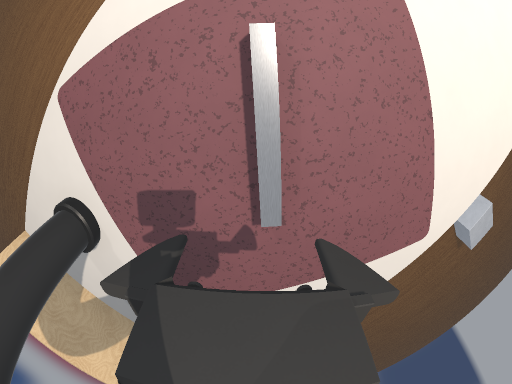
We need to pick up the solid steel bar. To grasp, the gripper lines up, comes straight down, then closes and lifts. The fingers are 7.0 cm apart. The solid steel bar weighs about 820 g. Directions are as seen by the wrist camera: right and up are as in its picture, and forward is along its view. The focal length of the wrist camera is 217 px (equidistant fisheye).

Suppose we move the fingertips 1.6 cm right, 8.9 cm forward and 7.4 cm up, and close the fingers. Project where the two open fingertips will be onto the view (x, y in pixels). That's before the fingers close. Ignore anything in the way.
(233, 141) and (306, 144)

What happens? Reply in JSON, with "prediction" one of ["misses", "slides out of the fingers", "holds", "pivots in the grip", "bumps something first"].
{"prediction": "holds"}
